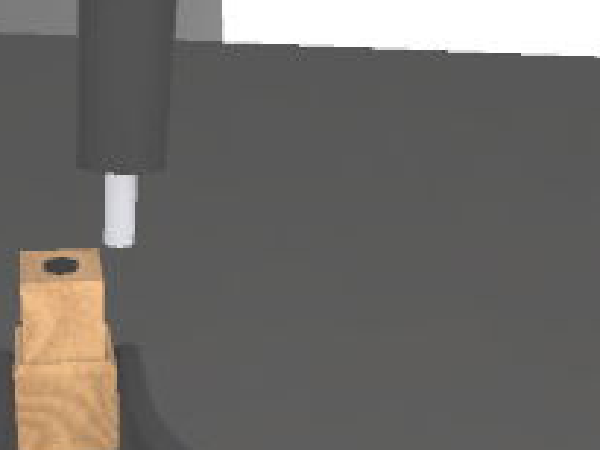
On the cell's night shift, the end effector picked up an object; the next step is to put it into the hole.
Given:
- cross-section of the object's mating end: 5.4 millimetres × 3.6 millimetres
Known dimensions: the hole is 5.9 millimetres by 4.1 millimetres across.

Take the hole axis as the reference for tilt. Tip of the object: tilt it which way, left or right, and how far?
2.1° to the right

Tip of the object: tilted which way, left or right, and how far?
2.1° to the left

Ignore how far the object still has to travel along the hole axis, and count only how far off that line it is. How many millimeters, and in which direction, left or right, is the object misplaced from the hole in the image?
7.4 mm, right

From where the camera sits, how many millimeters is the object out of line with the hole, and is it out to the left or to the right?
7.4 mm, to the right
